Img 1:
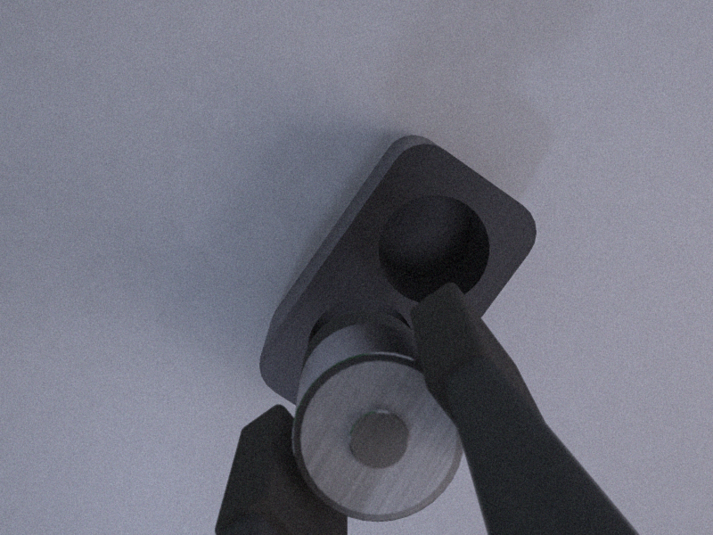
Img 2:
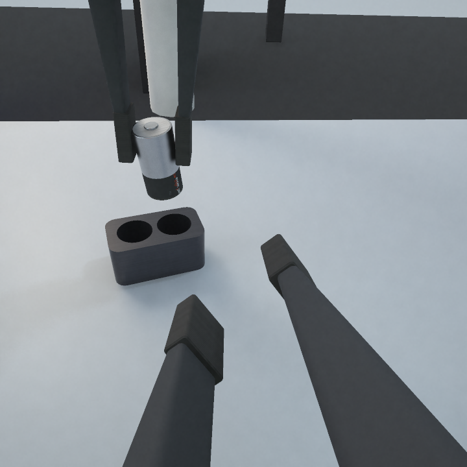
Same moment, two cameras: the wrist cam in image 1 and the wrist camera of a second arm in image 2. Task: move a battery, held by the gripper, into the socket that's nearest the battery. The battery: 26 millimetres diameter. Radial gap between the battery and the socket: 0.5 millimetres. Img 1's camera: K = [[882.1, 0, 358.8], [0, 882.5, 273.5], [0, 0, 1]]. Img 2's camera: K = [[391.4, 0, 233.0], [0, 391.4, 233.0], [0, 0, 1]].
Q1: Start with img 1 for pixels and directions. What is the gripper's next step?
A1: Tilt the battery's rear end 7° away from the camera, pivoting on its tip. Shift the battery 7 mm away from the camera. Then guide it straight in.
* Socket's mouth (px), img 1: (361, 350)
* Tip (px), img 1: (364, 372)
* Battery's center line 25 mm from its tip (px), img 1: (370, 400)
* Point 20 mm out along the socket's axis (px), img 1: (363, 377)
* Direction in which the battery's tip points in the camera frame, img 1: [-0.04, -0.09, 1.00]
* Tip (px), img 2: (165, 188)
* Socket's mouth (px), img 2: (174, 223)
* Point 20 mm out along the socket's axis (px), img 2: (172, 203)
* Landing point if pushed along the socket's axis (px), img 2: (168, 228)
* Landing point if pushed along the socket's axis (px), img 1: (361, 324)
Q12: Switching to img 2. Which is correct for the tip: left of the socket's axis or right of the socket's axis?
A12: Left
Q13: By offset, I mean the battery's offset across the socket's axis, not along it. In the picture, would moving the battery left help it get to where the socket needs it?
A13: No
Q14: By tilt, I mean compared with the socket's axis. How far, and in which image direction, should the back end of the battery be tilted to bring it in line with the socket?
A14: 6° to the right
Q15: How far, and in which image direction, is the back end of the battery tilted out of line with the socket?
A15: 6° to the left
